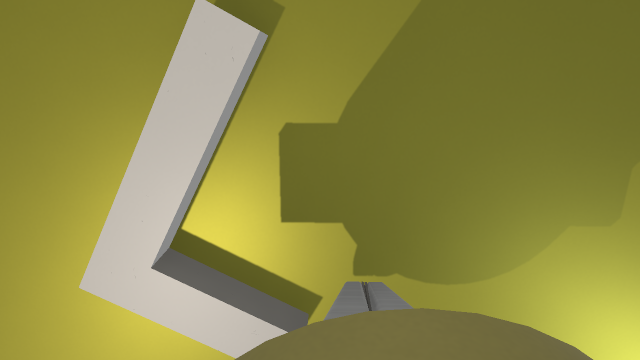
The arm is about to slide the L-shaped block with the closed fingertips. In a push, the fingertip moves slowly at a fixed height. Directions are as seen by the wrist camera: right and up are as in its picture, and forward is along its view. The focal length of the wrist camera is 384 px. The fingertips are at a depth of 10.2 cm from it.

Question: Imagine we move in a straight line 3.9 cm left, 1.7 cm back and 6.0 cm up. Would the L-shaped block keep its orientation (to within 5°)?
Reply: No

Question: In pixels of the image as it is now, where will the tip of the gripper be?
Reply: [196, 40]

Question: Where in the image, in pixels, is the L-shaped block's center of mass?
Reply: [191, 223]

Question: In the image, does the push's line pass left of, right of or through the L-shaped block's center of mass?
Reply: Right of it
